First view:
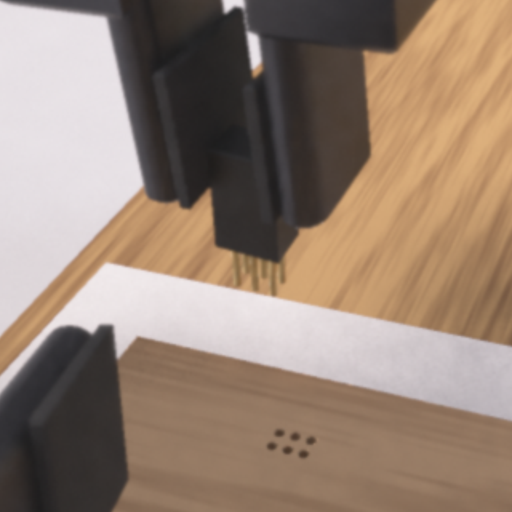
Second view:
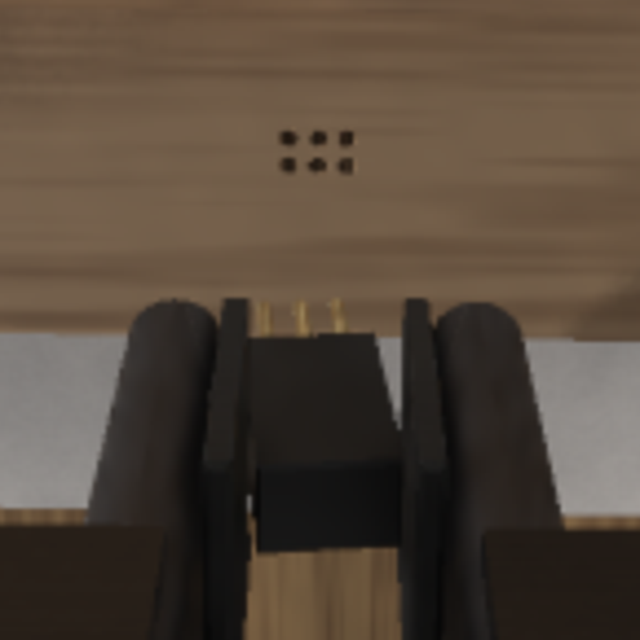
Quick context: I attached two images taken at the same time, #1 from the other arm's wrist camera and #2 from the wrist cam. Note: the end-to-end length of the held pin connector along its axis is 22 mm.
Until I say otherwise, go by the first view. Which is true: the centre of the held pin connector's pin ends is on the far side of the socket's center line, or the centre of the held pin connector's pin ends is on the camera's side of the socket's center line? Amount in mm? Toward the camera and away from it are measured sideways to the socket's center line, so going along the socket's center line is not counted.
0.5 mm to the far side

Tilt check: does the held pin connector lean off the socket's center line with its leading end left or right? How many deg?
5° left

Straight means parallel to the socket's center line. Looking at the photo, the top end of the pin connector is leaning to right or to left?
right

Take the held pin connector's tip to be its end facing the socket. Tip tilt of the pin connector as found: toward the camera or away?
As found, the tip is tilted 3° away from the camera.

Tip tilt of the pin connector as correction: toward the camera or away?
As correction, the tip should be tilted 3° toward the camera.

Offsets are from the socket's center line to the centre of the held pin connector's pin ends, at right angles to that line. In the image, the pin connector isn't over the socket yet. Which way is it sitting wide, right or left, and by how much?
Left, 0.8 mm

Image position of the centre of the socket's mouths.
(291, 442)

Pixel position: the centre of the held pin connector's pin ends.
(259, 282)

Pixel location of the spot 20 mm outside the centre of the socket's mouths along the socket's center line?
(275, 342)

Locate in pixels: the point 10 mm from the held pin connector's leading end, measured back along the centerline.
(256, 223)

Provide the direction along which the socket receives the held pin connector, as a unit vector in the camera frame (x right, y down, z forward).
[0.02, 0.84, 0.55]

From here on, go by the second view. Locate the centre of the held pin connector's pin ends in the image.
(300, 322)

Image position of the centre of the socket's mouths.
(317, 152)

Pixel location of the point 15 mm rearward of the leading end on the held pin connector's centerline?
(319, 441)

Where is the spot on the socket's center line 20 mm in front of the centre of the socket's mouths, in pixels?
(315, 255)

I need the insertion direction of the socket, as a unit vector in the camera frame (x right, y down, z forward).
[0.00, -0.30, 0.95]

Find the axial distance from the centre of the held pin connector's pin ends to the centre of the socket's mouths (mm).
30.4

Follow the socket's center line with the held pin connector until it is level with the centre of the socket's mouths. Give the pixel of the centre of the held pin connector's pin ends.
(306, 152)

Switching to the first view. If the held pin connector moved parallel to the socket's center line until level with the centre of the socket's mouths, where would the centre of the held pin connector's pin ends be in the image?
(285, 441)

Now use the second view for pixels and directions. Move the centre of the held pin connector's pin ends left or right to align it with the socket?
right

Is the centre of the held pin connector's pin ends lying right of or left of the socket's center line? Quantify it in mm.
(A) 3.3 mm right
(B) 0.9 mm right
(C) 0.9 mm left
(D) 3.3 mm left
C
